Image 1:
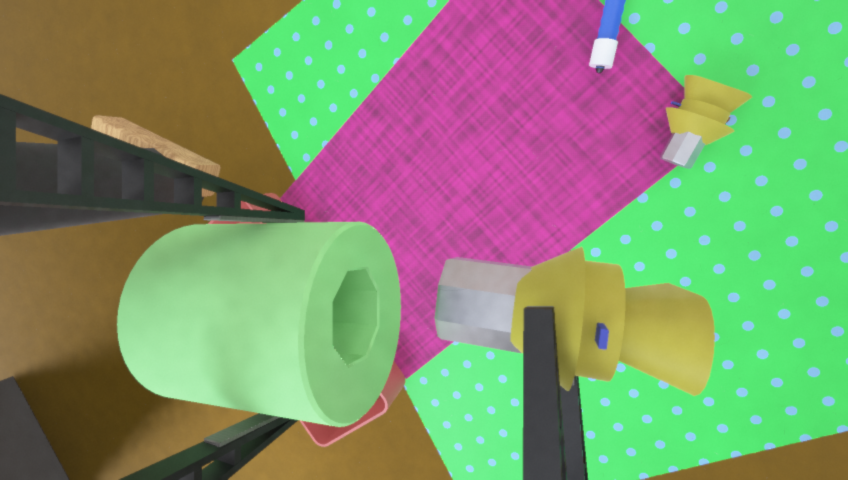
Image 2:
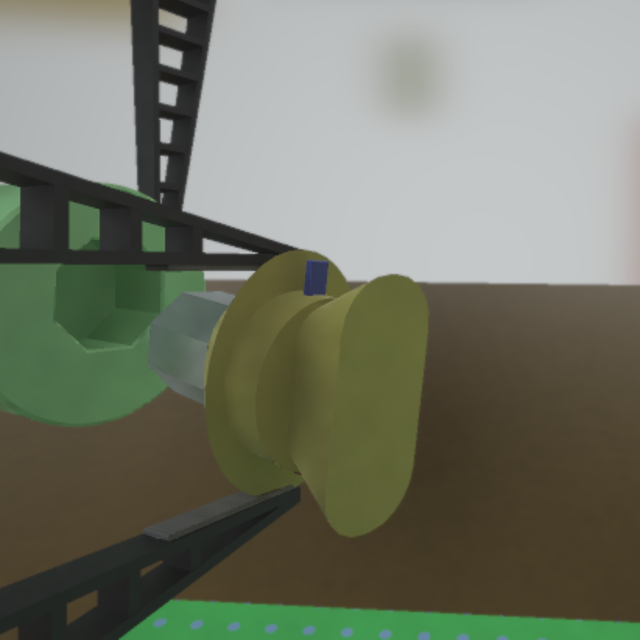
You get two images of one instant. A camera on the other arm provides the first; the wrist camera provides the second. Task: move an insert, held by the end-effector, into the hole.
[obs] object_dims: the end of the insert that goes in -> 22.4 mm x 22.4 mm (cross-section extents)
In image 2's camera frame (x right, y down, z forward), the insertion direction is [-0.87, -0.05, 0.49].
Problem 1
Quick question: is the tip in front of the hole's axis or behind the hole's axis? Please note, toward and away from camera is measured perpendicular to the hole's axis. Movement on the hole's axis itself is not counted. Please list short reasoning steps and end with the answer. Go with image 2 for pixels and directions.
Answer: Image 2: tip at (194, 339), hole at (113, 294)
Image 1: tip at (445, 296), hole at (358, 315)
Let g be the gap along the axis, d the offset away from image 2's camera, and s the offset downward in image 2
s ≈ 7.9 mm
In image 2 it looks 17.8 mm out along the axis: 0.53 g + 0.85 d - 0.03 s = 17.8
In image 1 it looks 23.9 mm out along the axis: 0.88 g - 0.01 d + 0.48 s = 23.9
Solving: g = 22.9 mm, d = 6.9 mm
So: Behind
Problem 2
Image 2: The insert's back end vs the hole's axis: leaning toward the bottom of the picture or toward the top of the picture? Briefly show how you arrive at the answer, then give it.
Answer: Tip at (194, 339)
50 mm back along its center line: (343, 392)
If it were straight, that would be at (366, 365)
The difference has a component of 28.5 px toward the bottom of the picture
At about 5.39 px/mm, that's 28.5 / 5.39 = 5.3 mm
Its back end leans asin(5.3 / 50) = 6° that way, so its tip points toward the top of the picture
So: Down
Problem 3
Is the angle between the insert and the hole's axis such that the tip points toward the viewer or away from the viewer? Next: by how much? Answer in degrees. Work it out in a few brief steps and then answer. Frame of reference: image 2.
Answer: Tip at (194, 339)
50 mm back along its center line: (343, 392)
If it were straight, that would be at (366, 365)
The difference has a component of 16.5 px toward the viewer
At about 3.4 px/mm, that's 16.5 / 3.4 = 4.9 mm
Its back end leans asin(4.9 / 50) = 6° that way, so its tip points away from the viewer
So: 6 degrees away
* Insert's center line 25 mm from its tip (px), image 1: (535, 309)
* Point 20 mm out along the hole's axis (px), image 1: (424, 319)
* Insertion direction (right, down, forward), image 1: [-0.94, 0.00, 0.35]
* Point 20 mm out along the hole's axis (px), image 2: (166, 300)
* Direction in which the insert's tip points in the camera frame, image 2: [-0.80, -0.13, 0.59]
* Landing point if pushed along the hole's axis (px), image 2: (133, 329)
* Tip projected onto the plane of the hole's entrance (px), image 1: (372, 292)
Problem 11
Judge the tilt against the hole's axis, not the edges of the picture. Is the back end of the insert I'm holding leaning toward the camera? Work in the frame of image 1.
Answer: No.
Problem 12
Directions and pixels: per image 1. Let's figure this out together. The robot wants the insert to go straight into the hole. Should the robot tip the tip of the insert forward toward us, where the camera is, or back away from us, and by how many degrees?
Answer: Back away from us, 6 degrees.
